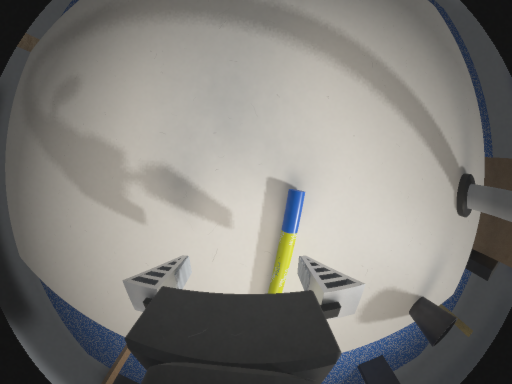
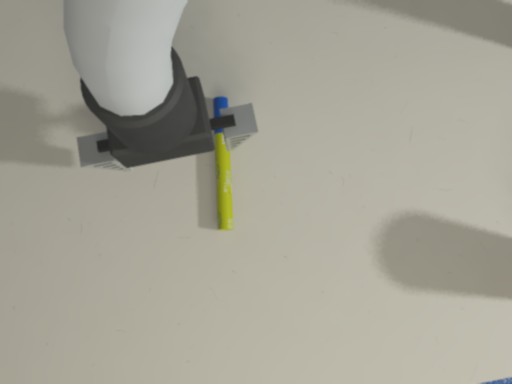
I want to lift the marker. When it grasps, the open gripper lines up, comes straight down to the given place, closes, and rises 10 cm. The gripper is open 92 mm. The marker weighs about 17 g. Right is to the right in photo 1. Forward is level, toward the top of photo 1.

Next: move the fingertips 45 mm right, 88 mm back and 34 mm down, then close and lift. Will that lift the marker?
No.

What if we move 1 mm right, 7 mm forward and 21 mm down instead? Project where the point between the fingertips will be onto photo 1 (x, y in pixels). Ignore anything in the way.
(245, 248)

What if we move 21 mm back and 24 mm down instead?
(245, 271)

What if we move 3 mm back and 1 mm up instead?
(242, 270)

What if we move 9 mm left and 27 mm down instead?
(235, 252)
